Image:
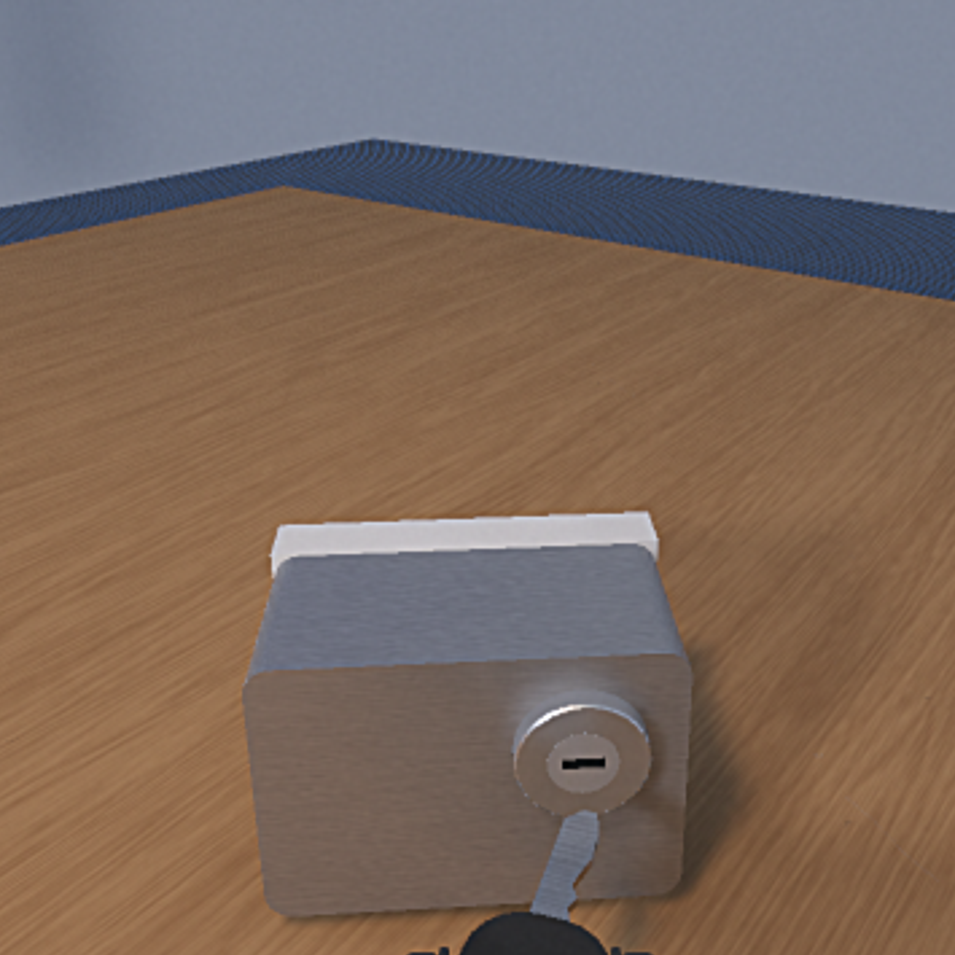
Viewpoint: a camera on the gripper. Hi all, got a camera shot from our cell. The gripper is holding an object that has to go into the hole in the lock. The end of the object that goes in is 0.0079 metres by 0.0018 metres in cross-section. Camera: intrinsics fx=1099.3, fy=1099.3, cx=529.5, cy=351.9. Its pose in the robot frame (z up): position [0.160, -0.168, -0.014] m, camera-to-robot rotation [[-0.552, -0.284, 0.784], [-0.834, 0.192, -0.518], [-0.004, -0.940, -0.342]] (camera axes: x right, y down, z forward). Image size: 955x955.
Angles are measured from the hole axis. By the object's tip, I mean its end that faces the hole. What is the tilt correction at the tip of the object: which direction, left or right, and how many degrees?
Left, 21°

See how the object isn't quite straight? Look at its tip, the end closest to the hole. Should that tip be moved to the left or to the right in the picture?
Left

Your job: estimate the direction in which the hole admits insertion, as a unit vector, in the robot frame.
[0.87, -0.49, 0.00]

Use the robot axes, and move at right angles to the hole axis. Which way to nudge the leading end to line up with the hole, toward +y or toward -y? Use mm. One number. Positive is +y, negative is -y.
-0.1

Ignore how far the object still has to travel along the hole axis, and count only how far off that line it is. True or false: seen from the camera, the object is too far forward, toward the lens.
False

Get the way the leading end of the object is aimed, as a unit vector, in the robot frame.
[0.63, -0.77, 0.00]
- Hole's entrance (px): (583, 763)
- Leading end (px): (590, 815)
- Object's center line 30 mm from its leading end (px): (542, 950)
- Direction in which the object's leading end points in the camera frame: [0.30, -0.33, 0.90]
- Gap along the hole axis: 11.5 mm
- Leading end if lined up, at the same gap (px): (590, 807)
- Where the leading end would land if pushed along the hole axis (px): (582, 771)
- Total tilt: 21°
